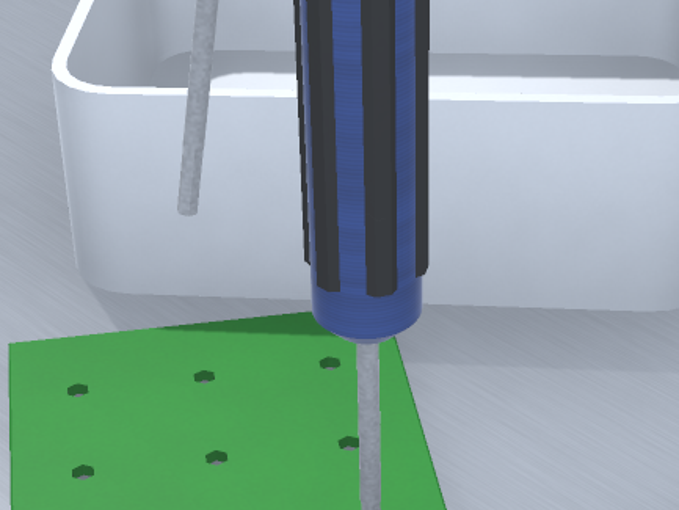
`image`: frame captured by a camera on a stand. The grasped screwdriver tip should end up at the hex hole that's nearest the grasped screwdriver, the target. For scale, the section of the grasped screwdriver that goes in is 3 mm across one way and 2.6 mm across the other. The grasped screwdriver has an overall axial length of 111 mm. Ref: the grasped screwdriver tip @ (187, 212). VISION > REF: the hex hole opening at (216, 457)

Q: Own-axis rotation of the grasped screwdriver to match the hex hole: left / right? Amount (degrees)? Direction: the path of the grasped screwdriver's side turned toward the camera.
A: Hard to tell from this view: somewhere between 26° left and 4° right. I'd look again from closer, or from another side.
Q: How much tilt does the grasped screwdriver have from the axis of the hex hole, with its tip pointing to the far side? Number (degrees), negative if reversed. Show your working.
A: If it were straight, the grasped screwdriver would be seen about 58° from end-on
It's seen about 69° from end-on
Its back end leans 69 - 58 = 11° to the far side, so its tip points to the near side
=> -11
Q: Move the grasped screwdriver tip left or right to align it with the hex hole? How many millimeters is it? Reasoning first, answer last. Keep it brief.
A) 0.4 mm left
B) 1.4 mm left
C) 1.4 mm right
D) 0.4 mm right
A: Tip at (187, 212), hex hole at (216, 457)
Gap along the axis ≈ 44.5 mm
Pushed straight in, it lands at (207, 458)
Its miss has a component of 9.2 px left
Scale that way ≈ 6.48 px/mm
Offset = 9.2 / 6.48 = 1.4 mm
=> C
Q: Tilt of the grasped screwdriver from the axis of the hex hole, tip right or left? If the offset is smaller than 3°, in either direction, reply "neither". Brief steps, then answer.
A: Tip at (187, 212)
20 mm back along its center line: (200, 75)
If it were straight, that would be at (176, 86)
The difference has a component of 24.5 px right
At about 7.38 px/mm, that's 24.5 / 7.38 = 3.3 mm
Its back end leans asin(3.3 / 20) = 9° that way, so its tip points left
=> left
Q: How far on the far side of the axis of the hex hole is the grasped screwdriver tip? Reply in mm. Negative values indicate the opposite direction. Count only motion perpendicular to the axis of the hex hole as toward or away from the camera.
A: -0.1
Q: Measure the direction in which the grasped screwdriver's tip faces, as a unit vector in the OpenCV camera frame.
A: [-0.10, 0.90, 0.43]
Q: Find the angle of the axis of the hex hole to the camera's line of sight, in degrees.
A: 51°
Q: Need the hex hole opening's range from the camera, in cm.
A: 29.9 cm
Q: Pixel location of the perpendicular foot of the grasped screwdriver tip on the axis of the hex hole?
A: (197, 211)
